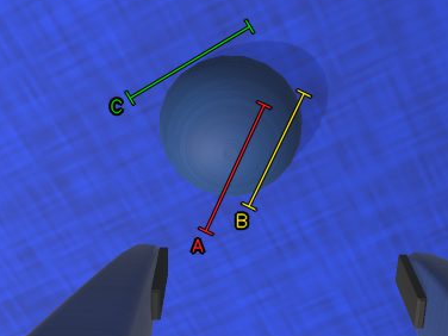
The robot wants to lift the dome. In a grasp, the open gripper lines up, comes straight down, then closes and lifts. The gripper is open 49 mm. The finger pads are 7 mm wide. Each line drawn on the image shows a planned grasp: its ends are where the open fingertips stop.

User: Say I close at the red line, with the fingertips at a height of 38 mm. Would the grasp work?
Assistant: No
